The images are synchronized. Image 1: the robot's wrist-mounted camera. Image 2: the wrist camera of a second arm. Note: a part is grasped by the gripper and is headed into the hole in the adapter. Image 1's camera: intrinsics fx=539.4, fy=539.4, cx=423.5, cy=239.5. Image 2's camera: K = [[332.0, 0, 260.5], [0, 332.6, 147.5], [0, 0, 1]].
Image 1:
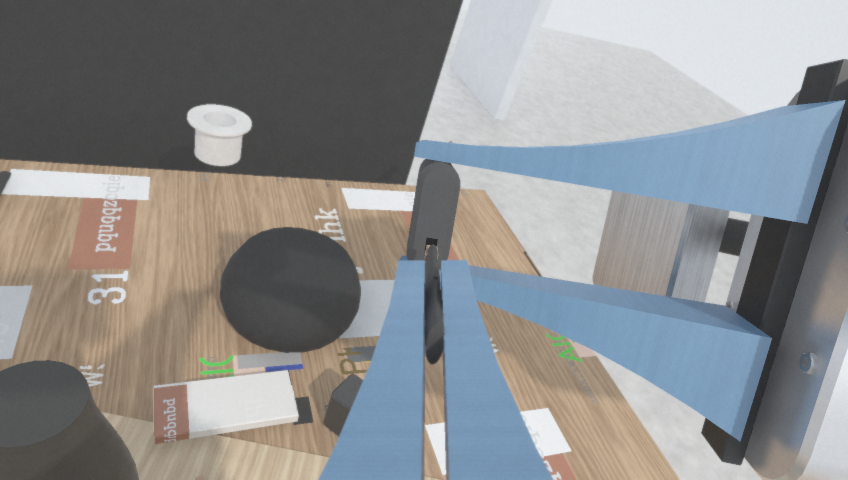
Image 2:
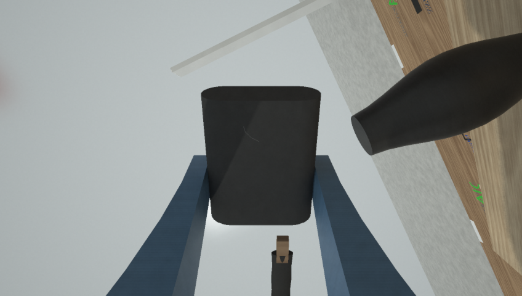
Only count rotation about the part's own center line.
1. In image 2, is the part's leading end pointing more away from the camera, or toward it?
Toward

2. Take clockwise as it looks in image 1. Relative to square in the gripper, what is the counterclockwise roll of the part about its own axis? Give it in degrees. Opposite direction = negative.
-10

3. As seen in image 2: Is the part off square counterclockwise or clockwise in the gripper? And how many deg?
10° counterclockwise
